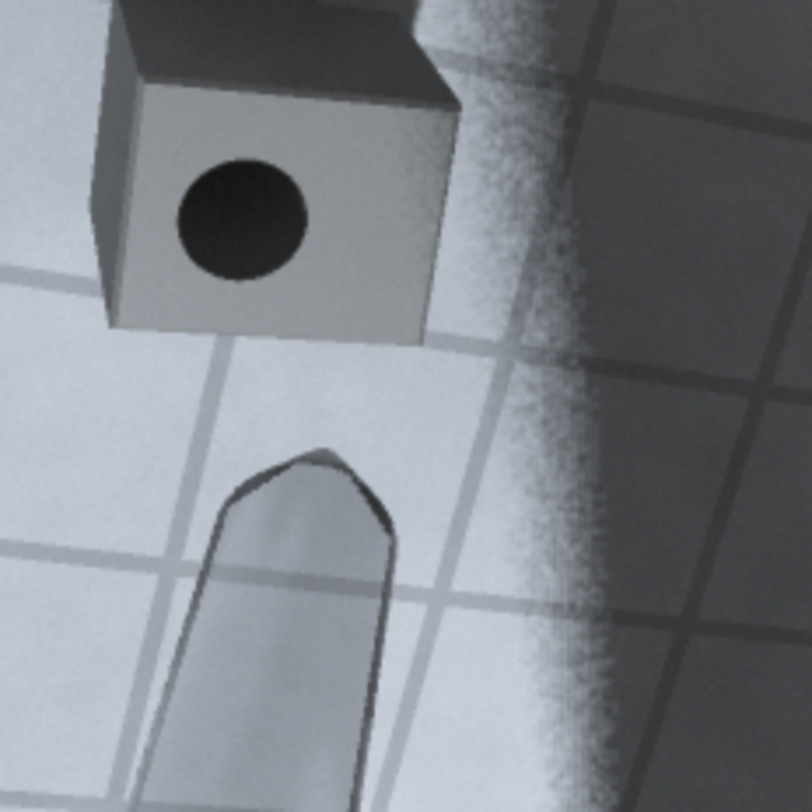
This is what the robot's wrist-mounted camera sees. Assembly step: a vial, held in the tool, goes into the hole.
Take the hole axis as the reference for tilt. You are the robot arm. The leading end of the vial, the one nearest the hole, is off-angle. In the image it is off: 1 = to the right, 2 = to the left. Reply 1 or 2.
1
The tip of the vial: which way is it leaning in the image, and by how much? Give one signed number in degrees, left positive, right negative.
-15°
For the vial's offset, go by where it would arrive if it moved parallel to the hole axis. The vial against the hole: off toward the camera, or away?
toward the camera
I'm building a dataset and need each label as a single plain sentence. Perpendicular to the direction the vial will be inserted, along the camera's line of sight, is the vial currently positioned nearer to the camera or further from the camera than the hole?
It is positioned nearer to the camera.
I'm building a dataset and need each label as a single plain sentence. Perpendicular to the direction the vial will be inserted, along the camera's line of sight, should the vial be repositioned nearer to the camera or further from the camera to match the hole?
It should be repositioned further from the camera.
